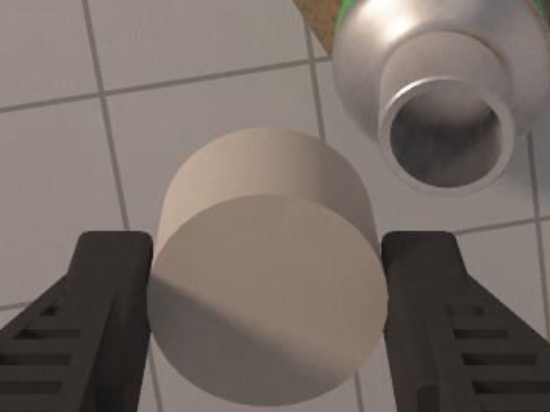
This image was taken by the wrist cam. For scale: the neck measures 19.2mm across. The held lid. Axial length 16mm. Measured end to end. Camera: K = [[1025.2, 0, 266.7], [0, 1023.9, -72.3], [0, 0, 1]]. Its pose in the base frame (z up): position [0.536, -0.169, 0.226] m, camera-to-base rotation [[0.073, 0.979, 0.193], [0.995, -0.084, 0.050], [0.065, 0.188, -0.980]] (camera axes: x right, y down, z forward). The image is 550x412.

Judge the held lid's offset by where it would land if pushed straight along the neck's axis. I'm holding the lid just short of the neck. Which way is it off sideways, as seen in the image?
Left.

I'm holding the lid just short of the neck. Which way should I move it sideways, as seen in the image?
Right.

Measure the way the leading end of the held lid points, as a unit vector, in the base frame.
[-0.05, 0.07, -1.00]

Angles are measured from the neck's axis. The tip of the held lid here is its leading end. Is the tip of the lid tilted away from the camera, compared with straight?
Yes

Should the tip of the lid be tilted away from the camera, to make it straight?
No

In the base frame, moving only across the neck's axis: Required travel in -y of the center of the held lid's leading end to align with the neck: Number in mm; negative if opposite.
-21.7

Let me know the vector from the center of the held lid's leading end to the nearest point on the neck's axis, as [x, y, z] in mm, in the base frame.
[1.9, 21.7, 4.4]

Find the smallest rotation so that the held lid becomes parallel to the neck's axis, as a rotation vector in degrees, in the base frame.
[8, 3, 0]

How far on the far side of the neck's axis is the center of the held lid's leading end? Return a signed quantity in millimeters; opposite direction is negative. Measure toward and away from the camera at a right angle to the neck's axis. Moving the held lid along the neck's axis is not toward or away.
+1.1

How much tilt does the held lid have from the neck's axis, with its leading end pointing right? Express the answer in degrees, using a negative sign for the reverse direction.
-7.5

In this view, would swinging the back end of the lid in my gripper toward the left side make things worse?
No

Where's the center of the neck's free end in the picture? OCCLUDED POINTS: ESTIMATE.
(446, 138)

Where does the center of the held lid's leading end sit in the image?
(267, 223)

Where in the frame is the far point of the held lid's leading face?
(262, 315)

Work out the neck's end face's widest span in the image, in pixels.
139 px

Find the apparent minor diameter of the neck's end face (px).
121 px

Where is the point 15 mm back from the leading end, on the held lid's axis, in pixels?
(267, 296)

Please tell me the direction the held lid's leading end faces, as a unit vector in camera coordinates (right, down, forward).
[0.00, -0.24, 0.97]

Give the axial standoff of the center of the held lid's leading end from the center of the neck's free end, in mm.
23.4 mm

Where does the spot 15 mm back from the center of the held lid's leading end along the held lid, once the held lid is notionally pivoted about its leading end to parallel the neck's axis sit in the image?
(248, 304)

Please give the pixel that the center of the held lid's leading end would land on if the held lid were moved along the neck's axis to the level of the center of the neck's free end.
(289, 128)

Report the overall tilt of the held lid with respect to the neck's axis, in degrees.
8.8 degrees
